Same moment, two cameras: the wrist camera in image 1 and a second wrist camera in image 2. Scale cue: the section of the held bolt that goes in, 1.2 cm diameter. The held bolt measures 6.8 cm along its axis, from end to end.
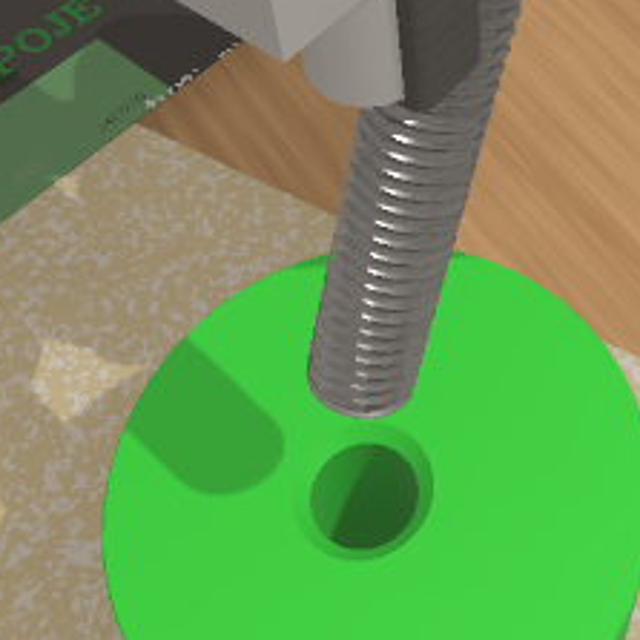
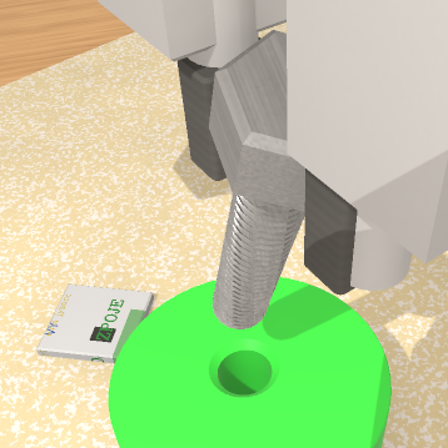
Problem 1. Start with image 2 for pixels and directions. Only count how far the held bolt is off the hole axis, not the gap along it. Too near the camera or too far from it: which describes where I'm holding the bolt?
Too near the camera.

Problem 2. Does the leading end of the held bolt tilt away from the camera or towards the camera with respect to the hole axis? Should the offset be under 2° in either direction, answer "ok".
Away
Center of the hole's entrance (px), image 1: (363, 488)
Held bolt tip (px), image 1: (359, 378)
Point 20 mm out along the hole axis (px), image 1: (346, 414)
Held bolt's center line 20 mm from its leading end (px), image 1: (394, 236)
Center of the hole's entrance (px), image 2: (244, 367)
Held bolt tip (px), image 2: (239, 304)
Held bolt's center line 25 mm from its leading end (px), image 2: (255, 252)
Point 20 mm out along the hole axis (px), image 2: (239, 315)
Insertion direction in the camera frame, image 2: [0.00, 0.67, 0.74]
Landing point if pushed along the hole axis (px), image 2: (245, 374)
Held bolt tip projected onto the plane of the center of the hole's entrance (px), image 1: (379, 479)
